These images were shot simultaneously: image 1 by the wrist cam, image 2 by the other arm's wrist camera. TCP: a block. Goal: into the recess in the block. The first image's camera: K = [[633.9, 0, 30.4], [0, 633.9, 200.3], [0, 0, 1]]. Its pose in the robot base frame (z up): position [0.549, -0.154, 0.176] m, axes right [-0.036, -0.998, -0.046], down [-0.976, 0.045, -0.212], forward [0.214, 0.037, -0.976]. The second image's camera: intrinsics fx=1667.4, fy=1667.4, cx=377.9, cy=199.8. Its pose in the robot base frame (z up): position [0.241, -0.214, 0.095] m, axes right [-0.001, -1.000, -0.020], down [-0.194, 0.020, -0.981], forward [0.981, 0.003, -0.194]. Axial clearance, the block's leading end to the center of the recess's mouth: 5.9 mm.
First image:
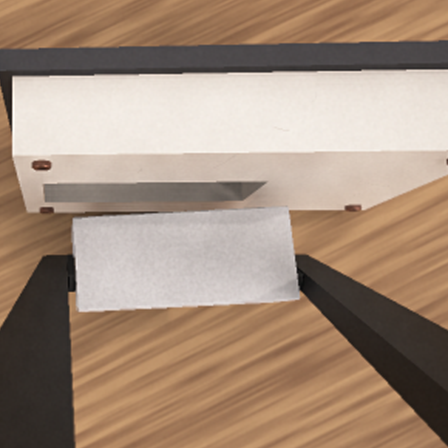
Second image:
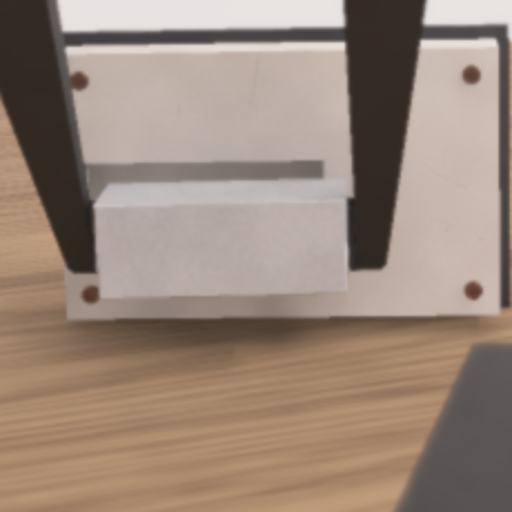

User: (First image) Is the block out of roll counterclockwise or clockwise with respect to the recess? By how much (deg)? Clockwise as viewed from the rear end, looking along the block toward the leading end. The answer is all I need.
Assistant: 0°
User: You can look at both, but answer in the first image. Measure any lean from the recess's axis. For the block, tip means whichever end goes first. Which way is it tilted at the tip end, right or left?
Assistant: left
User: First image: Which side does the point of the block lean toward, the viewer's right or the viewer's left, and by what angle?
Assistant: The viewer's left, 3°
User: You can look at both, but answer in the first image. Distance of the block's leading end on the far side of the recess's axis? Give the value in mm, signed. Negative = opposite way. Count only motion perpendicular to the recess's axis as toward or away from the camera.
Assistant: 3
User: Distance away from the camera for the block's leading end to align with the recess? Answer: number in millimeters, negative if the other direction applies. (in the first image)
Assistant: -3
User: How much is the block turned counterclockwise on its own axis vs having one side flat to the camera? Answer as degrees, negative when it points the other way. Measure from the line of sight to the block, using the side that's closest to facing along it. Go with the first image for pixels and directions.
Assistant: -11
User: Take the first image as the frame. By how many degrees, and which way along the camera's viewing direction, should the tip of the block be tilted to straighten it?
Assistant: 2° away from the camera
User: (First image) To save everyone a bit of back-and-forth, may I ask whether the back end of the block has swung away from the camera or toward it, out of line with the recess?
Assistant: Away
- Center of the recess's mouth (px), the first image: [148, 192]
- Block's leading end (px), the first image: [172, 218]
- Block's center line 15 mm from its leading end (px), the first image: [178, 280]
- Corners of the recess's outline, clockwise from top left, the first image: [42, 183], [268, 181], [242, 201], [44, 202]
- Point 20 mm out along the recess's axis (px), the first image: [151, 276]
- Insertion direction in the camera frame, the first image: [0.00, -0.98, 0.21]
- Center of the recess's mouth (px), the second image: [204, 210]
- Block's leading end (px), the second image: [229, 225]
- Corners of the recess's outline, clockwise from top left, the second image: [82, 163], [323, 160], [326, 257], [88, 260]
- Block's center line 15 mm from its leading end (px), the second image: [223, 242]
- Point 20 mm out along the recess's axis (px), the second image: [190, 231]
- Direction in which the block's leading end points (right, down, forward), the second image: [-0.01, -0.21, 0.98]
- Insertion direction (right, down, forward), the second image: [0.04, -0.19, 0.98]
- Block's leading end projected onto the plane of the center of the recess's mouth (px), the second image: [233, 219]
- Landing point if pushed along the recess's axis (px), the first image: [171, 194]
